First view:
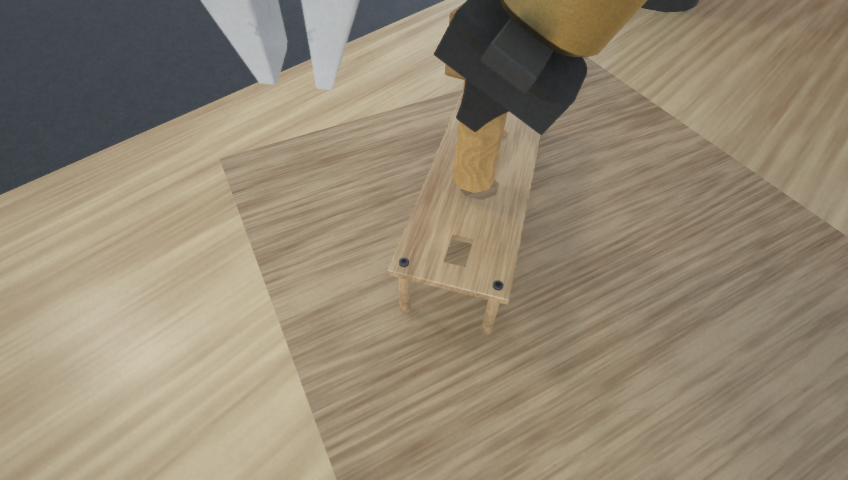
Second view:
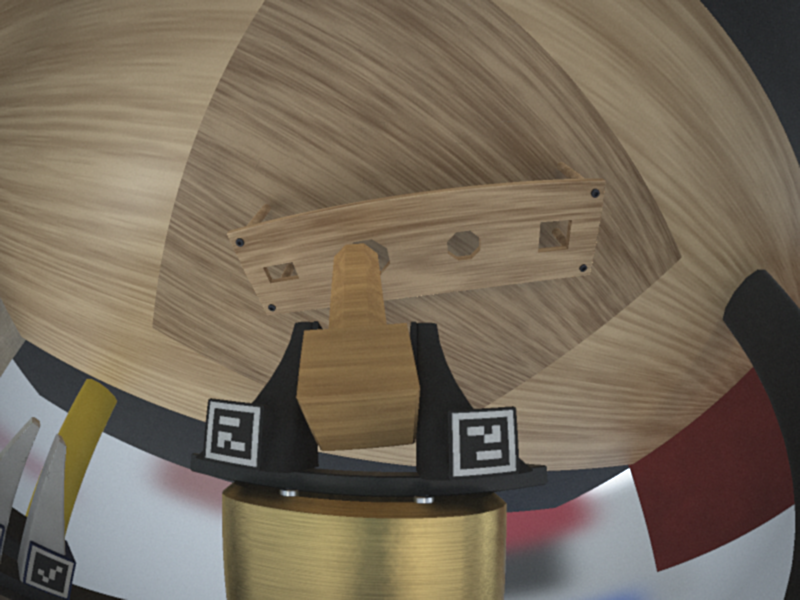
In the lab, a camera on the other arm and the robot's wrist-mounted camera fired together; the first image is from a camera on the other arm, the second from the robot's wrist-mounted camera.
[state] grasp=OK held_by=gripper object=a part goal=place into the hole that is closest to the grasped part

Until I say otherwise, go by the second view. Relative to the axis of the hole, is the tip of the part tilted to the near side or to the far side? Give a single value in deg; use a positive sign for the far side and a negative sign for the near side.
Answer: +2

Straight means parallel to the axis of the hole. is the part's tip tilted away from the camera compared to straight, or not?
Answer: yes

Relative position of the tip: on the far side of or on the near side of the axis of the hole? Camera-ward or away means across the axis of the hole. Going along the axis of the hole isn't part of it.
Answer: Near side

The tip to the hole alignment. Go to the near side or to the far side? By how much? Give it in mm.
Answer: 1.0 mm to the far side

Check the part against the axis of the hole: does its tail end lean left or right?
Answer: Right

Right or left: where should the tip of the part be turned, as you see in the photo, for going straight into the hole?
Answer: right
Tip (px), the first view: (472, 180)
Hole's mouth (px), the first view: (478, 185)
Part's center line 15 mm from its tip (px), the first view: (477, 153)
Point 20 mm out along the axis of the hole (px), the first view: (483, 153)
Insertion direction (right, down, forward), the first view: [-0.02, 0.64, 0.77]
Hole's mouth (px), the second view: (367, 259)
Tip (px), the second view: (356, 262)
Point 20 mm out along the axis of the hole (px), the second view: (363, 286)
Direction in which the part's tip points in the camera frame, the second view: [-0.12, -0.62, 0.77]
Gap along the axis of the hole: 5.9 mm
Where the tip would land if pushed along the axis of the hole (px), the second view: (357, 255)
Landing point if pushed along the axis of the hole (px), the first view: (471, 189)

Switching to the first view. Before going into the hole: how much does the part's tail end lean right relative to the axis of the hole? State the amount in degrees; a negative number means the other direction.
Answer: +1
